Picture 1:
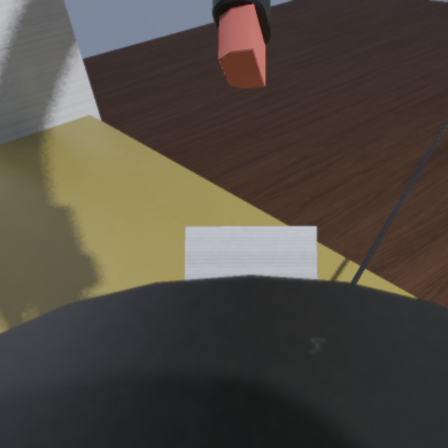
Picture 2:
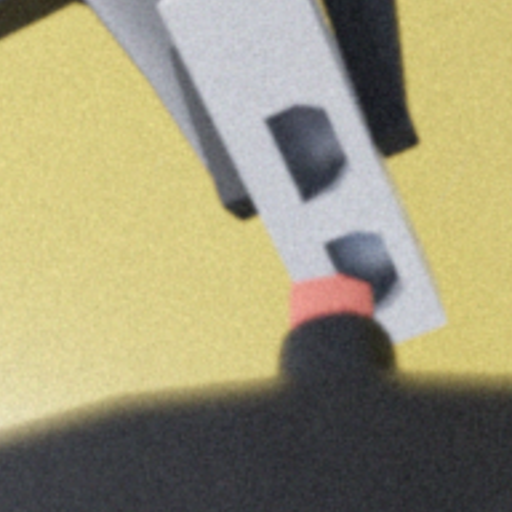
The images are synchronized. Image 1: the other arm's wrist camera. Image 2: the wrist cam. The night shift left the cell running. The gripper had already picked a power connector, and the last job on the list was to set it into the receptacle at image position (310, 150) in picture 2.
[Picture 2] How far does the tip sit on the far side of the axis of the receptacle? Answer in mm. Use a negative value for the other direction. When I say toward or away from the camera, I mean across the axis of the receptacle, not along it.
6.2
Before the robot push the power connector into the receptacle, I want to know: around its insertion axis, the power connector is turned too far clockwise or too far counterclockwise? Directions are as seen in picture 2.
Too far clockwise
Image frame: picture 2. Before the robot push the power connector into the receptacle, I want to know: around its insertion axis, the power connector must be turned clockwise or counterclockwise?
Counterclockwise
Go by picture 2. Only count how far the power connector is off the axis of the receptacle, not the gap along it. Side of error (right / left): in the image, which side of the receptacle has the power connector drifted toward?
Right
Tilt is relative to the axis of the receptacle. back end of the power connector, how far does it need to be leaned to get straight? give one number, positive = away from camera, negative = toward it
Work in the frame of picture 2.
-3°
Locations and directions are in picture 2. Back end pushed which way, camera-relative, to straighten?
Toward the camera.
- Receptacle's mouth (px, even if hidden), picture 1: (244, 260)
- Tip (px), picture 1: (241, 71)
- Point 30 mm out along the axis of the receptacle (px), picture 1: (243, 112)
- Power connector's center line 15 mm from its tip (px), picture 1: (242, 11)
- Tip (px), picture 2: (339, 328)
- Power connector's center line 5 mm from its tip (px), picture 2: (341, 352)
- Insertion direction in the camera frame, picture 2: [0.01, -0.50, 0.87]
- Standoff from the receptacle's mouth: 43.2 mm
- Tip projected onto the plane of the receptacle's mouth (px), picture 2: (335, 193)
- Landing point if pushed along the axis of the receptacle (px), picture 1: (241, 266)
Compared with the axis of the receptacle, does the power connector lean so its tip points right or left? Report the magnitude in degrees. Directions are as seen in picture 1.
Left, 1°
